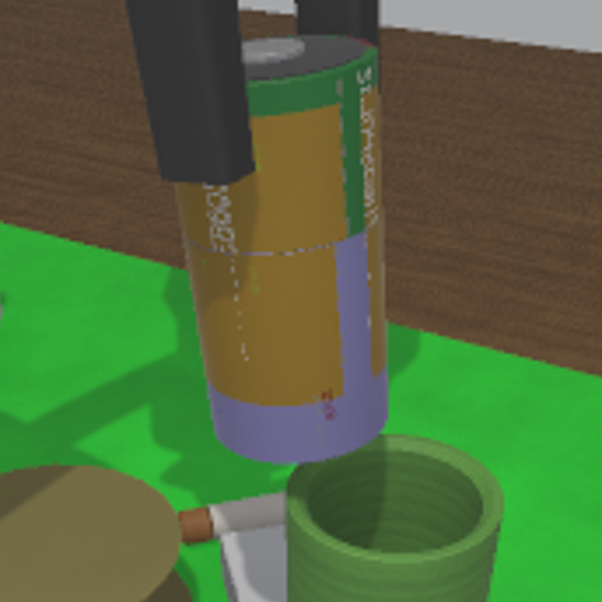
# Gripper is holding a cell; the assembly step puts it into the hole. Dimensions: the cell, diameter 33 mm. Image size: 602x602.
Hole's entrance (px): [394, 490]
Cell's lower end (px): [301, 417]
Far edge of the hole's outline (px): [392, 442]
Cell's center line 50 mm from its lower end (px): [273, 135]
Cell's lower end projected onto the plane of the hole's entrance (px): [301, 463]
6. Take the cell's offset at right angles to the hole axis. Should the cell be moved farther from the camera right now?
No
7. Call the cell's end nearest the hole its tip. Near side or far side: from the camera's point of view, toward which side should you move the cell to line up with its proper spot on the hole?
Near side
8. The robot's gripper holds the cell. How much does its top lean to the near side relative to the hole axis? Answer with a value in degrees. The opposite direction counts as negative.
-1
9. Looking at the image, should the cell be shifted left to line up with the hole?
No
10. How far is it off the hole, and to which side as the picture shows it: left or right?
18.0 mm to the left
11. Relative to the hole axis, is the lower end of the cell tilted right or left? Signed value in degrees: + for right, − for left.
5
